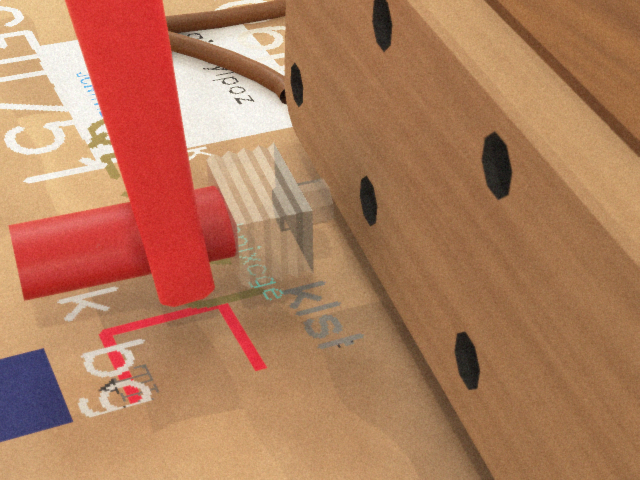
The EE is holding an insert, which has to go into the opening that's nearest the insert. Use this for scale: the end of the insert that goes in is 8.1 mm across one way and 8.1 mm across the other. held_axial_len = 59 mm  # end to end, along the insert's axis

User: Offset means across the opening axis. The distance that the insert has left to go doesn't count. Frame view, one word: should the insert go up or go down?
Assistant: down
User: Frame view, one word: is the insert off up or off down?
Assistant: up
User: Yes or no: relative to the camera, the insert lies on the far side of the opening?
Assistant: Yes
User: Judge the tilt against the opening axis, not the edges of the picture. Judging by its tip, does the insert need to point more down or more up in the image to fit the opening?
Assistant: down
